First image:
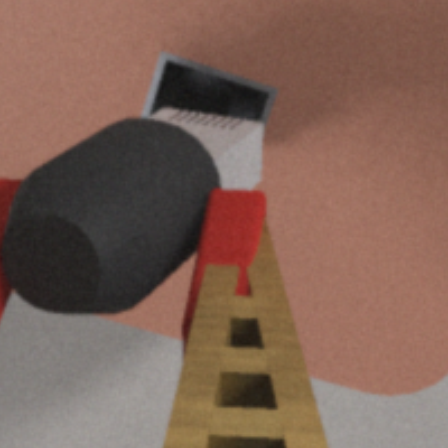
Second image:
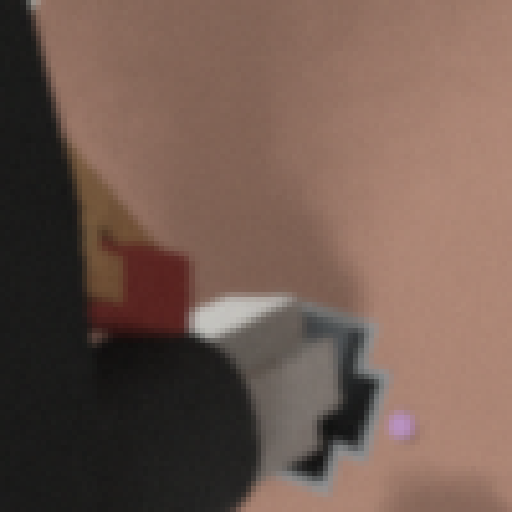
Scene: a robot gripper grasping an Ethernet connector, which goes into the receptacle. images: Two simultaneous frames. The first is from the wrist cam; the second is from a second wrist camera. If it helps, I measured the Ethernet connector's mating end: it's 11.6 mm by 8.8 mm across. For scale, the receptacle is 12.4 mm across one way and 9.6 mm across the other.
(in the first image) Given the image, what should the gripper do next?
Tilt the Ethernet connector's tail end 19° right and 2° away from the camera, pivoting on its tip. Roll it 17° clockwise, as seen from its tail end. Shift the Ethernet connector 1.4 mm left and 0.8 mm toward the camera. Then slide it straight in.

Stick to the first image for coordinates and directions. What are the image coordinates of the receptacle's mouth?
(209, 104)

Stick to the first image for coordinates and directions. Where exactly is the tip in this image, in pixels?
(213, 143)

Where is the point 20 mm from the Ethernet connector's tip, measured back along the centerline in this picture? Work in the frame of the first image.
(133, 203)

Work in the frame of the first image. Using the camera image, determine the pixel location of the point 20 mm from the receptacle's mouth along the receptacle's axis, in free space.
(192, 179)

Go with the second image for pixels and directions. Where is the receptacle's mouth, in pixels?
(303, 393)

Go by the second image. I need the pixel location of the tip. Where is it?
(273, 371)

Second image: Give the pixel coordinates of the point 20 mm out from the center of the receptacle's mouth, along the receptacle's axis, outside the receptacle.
(195, 377)

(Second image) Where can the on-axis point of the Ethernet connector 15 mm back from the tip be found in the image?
(172, 425)

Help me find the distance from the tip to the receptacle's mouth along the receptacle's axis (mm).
8.6

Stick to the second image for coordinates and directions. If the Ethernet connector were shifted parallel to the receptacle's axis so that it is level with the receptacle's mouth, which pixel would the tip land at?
(316, 378)

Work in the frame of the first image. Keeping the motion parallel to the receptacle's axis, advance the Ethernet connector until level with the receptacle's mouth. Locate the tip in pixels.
(219, 113)

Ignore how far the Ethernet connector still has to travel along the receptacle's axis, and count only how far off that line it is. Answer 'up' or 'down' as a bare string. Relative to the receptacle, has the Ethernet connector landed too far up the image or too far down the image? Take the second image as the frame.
up

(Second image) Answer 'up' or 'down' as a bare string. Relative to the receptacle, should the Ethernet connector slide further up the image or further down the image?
down
